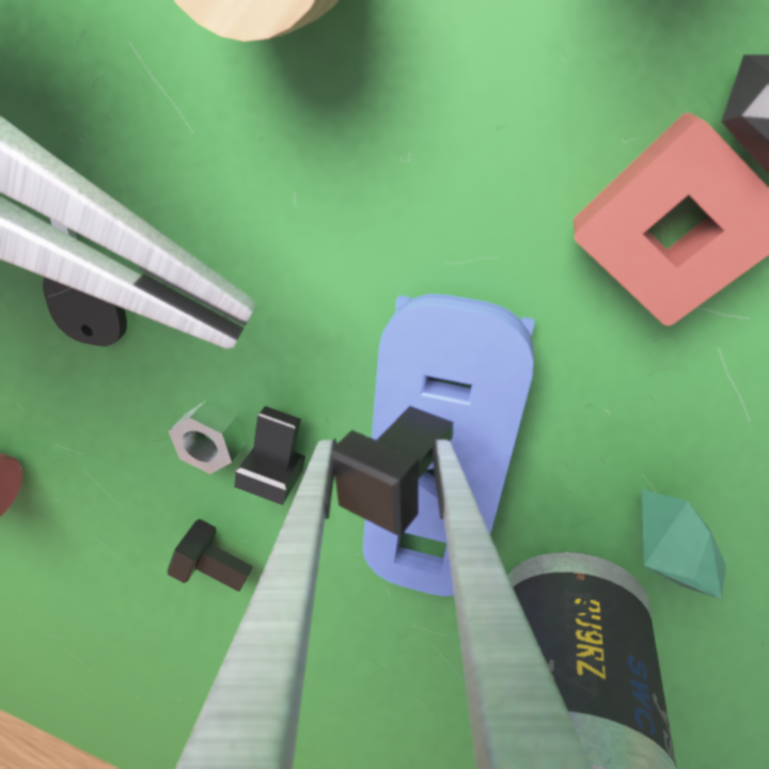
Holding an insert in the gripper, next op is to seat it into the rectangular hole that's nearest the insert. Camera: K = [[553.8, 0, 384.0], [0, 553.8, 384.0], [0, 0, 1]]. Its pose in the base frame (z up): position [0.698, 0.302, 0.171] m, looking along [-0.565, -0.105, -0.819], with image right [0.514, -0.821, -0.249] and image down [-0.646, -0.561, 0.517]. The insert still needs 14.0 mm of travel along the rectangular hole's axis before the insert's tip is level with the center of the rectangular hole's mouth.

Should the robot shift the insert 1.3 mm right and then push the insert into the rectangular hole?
No. Swing the insert's tail end 18° right and 9° closer to the camera, pivoting on its tip. Turn it 5° clockwise, as seen from its tail end. Then make that move, and push it straight in.

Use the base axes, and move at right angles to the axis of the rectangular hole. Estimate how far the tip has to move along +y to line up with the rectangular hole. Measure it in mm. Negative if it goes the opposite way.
-1.1

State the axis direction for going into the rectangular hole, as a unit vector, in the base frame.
[0.00, 0.00, -1.00]

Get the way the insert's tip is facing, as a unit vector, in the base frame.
[0.24, -0.24, -0.94]
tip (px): [432, 420]
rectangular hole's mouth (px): [446, 390]
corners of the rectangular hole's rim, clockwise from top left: [425, 376], [471, 386], [468, 403], [422, 393]
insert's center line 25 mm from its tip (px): [371, 487]
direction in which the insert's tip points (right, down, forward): [0.56, -0.51, 0.66]
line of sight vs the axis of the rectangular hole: 33°
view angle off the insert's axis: 48°
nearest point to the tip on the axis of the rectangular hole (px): [437, 421]
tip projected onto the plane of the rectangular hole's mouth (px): [441, 389]
